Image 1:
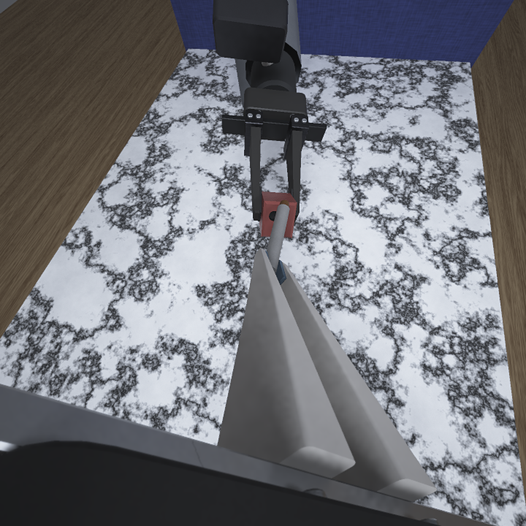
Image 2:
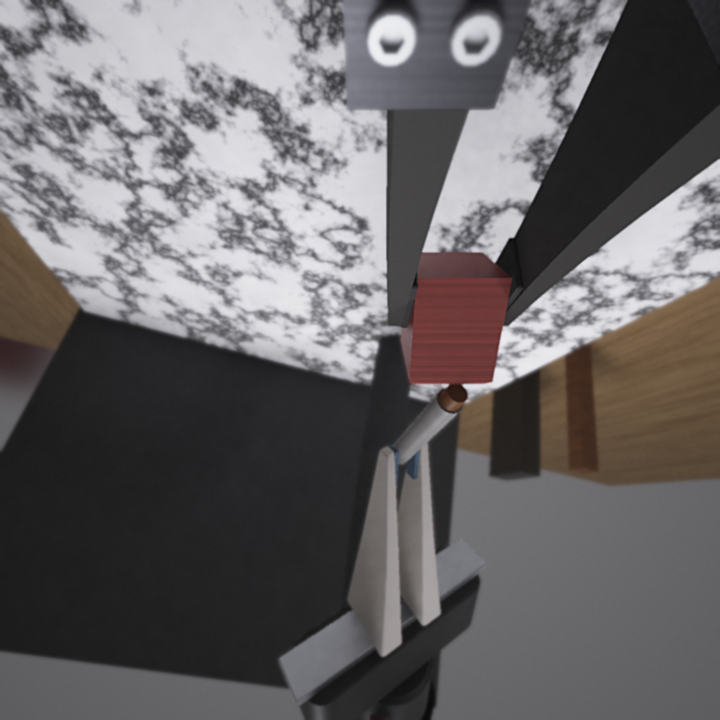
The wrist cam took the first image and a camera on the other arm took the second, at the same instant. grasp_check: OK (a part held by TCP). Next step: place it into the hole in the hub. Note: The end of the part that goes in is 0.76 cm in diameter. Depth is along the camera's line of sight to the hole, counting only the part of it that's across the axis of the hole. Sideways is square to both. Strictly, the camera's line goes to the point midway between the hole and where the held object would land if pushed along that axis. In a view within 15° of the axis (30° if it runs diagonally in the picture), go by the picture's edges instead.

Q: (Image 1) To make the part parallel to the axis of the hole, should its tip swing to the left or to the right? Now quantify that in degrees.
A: Left, 26 degrees
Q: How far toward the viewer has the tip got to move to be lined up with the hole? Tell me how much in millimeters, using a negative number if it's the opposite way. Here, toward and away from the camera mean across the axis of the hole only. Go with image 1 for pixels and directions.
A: -6.4
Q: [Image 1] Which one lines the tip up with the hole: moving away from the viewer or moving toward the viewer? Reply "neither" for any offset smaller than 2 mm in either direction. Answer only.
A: Away
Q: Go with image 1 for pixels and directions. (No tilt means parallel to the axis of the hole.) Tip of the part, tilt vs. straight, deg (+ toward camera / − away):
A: 20°
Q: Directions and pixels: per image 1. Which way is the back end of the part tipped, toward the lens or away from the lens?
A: Away from the lens
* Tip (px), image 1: [284, 203]
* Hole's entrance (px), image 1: [274, 216]
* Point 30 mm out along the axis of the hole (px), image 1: [278, 229]
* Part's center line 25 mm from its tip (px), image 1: [279, 226]
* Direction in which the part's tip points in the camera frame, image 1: [0.21, -0.82, 0.54]
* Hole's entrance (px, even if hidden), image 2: [431, 369]
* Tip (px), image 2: [457, 392]
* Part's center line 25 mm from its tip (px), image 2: [429, 422]
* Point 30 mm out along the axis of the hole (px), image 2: [424, 436]
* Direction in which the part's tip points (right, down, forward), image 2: [0.23, -0.53, -0.82]
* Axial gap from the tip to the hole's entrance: 2.0 mm
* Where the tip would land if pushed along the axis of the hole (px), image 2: [458, 387]
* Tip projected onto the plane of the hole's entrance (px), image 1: [284, 202]
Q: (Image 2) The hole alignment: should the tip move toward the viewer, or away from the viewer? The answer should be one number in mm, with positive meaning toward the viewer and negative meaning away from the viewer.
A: -9.3
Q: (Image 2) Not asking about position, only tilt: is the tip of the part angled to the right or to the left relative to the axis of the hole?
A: Right
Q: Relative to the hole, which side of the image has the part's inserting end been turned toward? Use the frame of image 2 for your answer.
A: Right
